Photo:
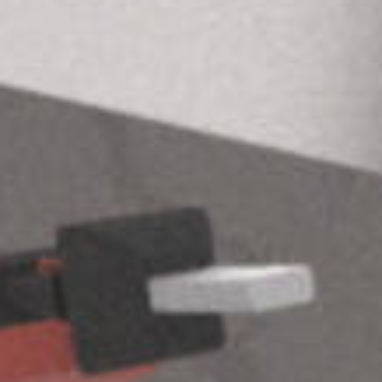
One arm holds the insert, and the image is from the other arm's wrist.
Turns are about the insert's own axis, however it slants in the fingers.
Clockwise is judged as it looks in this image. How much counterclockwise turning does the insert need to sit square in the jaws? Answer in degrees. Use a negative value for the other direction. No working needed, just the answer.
-17
